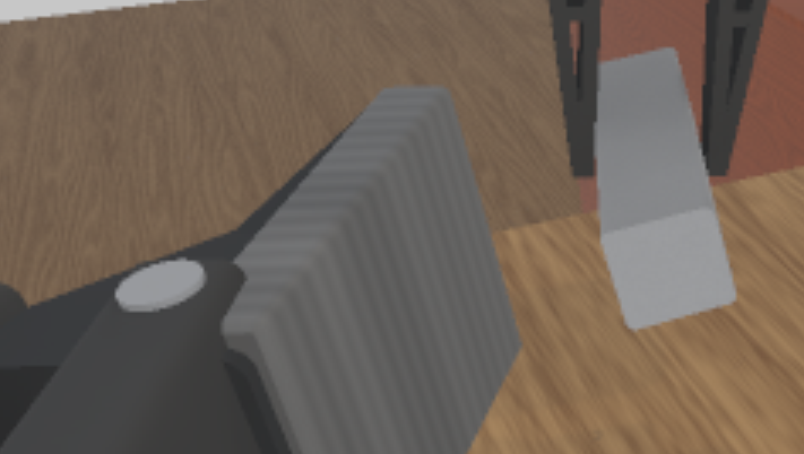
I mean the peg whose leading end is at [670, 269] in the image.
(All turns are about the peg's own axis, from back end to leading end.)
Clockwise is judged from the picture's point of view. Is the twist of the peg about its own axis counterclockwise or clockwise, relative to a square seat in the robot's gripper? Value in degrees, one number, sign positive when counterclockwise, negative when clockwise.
16.7

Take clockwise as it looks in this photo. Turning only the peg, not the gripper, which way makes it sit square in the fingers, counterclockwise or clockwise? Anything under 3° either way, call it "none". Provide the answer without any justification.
Clockwise

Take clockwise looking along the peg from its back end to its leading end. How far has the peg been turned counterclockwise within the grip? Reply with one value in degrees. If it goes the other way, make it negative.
-16.7

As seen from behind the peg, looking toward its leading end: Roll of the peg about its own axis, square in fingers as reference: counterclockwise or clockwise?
Clockwise
